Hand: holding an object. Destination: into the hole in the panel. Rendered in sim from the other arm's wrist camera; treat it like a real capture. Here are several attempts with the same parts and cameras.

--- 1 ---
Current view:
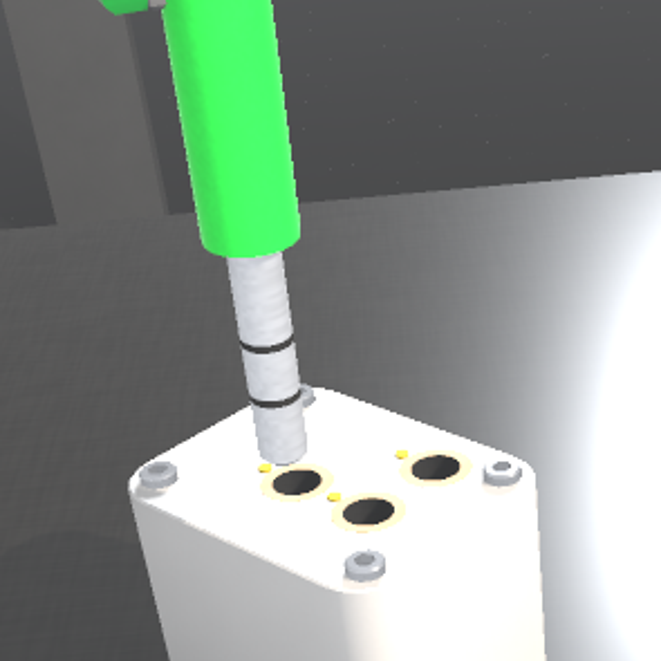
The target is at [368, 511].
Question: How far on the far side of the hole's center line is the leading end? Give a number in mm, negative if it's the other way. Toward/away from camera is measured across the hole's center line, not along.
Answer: -3
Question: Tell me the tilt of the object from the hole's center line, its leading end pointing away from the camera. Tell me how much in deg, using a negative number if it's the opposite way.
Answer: +2.9
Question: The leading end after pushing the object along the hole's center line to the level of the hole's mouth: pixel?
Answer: [297, 533]
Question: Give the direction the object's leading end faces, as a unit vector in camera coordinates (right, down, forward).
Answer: [0.03, 0.76, 0.65]

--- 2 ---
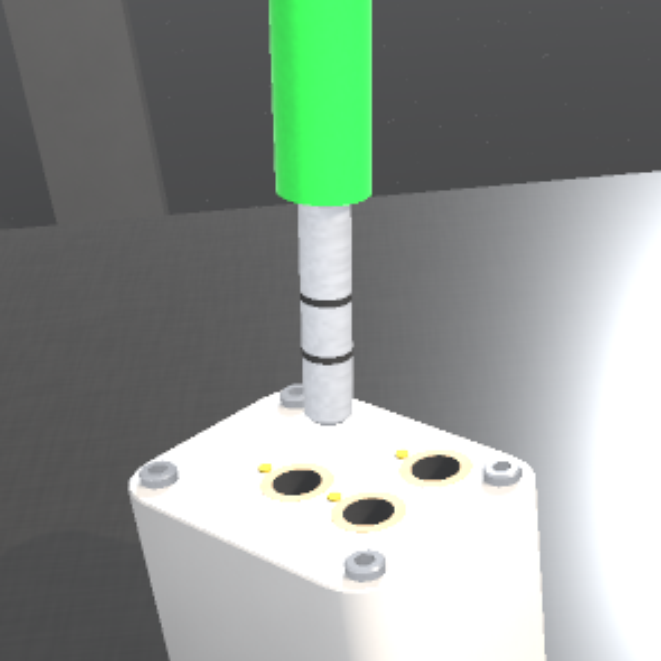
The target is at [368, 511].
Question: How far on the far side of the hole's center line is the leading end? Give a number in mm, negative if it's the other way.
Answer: +2
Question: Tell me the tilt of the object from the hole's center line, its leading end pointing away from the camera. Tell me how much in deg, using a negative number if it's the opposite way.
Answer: -0.9
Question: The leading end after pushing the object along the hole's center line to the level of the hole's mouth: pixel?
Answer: [341, 506]
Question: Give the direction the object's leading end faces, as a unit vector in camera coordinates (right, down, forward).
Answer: [-0.05, 0.81, 0.58]

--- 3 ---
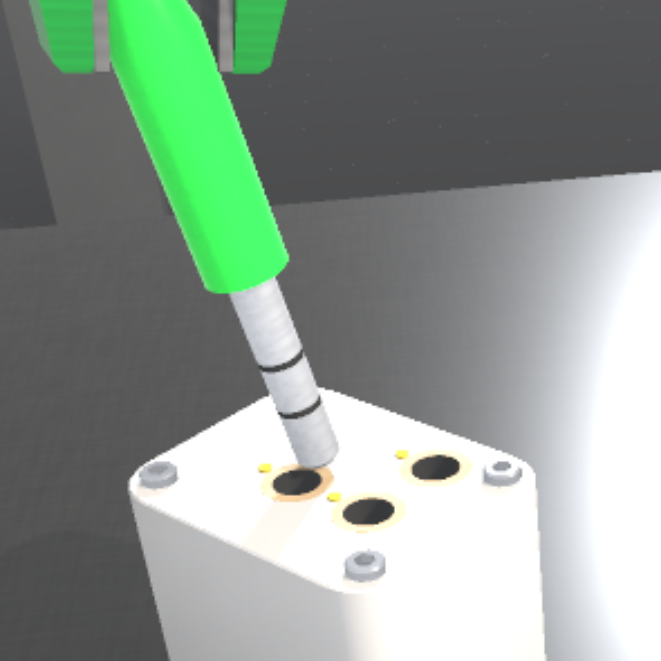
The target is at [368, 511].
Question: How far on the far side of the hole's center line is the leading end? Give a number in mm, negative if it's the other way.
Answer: +15
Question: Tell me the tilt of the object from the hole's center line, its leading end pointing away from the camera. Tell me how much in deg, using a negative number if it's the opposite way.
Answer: +2.0
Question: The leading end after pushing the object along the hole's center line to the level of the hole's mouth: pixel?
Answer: [321, 463]
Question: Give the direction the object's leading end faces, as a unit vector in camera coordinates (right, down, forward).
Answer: [0.24, 0.73, 0.64]

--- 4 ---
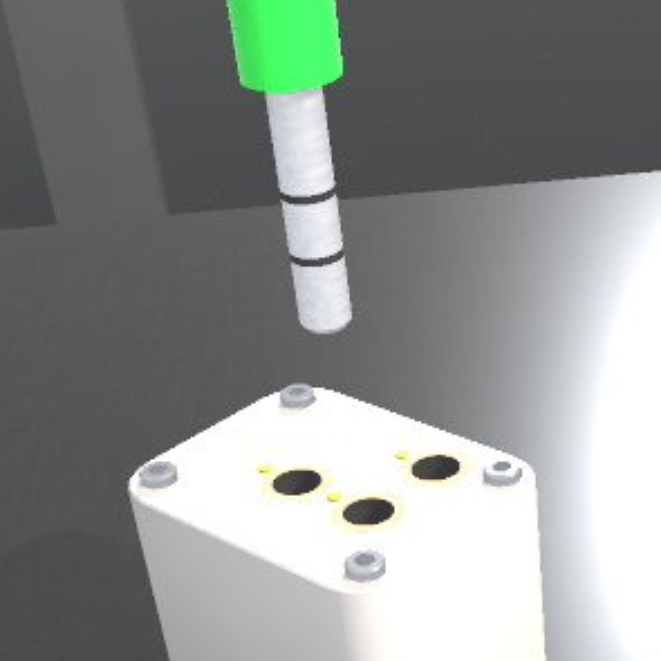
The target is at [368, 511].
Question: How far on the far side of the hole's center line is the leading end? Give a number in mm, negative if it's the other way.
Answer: -1
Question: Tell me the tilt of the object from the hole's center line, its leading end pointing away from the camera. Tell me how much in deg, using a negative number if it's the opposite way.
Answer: 0.0
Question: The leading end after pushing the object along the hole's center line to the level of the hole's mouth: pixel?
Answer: [354, 519]
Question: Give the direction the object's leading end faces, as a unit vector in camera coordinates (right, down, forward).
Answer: [0.06, 0.79, 0.61]

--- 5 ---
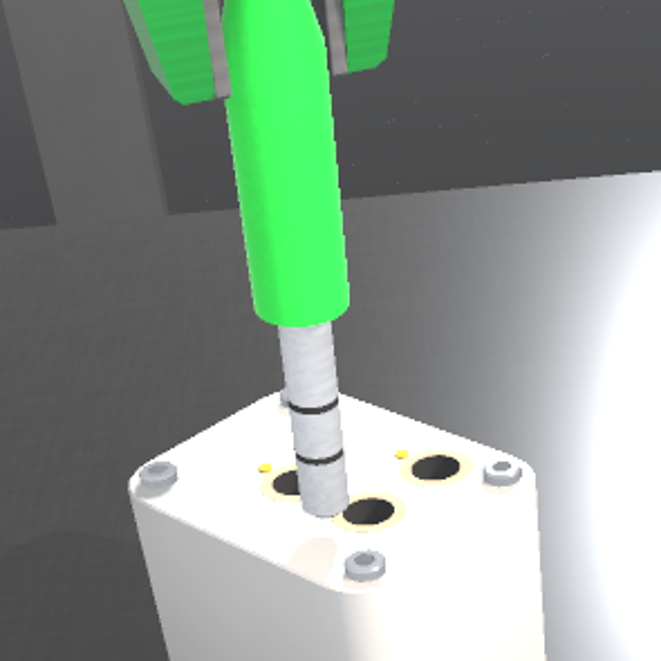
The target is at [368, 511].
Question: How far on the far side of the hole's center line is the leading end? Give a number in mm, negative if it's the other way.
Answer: -2
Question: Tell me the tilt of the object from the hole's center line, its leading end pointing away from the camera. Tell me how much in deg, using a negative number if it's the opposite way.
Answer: +4.0
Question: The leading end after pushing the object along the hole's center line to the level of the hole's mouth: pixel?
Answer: [328, 524]
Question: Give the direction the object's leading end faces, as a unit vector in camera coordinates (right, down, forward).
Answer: [0.02, 0.75, 0.66]

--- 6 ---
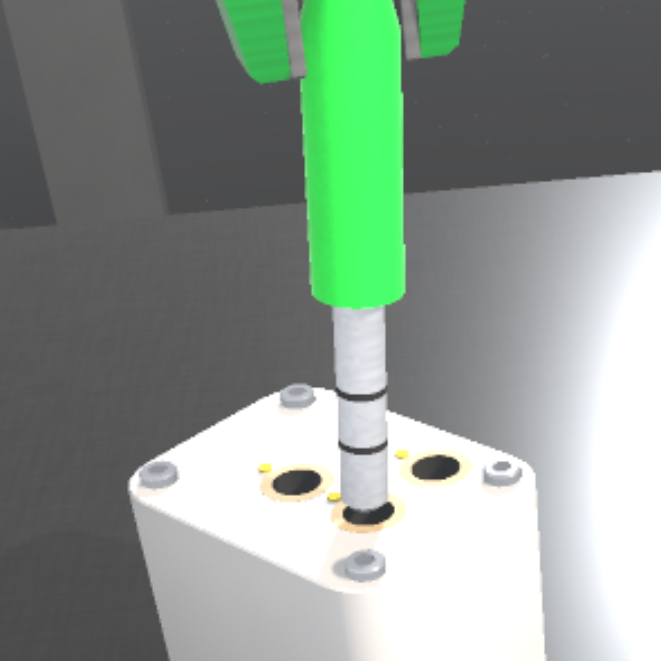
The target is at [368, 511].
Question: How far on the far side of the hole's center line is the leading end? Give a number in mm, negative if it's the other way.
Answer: 0
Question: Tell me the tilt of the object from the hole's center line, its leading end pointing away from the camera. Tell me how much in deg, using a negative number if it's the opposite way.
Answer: -1.1
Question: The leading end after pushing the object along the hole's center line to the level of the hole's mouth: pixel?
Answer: [366, 512]
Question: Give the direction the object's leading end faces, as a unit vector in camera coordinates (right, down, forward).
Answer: [-0.03, 0.81, 0.58]

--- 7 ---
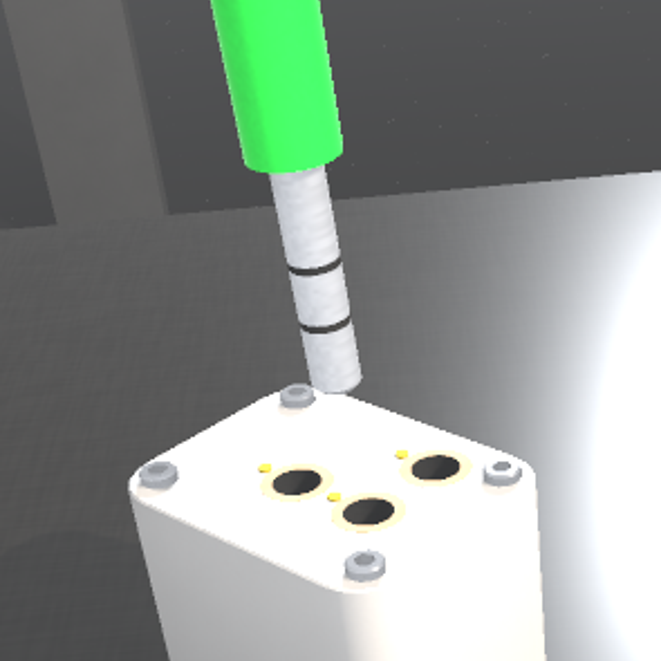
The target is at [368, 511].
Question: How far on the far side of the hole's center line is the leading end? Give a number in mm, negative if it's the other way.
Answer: -1
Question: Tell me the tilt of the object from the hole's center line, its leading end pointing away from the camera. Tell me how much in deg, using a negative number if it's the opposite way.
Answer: +0.9
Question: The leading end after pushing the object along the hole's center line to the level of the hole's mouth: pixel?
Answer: [355, 516]
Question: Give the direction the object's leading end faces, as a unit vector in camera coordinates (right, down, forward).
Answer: [0.10, 0.77, 0.62]

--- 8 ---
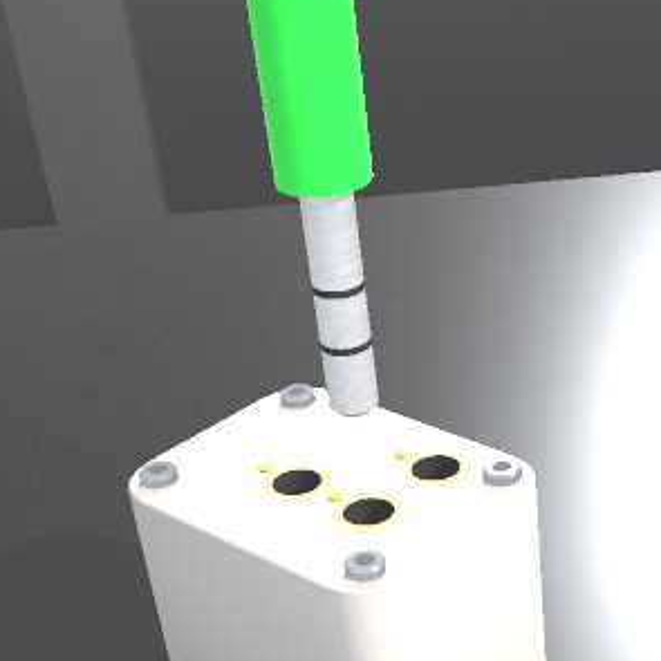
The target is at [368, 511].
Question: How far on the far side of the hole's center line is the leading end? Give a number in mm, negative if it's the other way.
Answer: 0
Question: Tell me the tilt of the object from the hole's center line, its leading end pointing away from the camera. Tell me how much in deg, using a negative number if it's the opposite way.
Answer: 0.0
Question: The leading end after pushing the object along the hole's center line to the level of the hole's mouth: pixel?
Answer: [368, 511]
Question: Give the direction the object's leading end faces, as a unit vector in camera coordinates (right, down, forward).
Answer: [0.06, 0.79, 0.61]
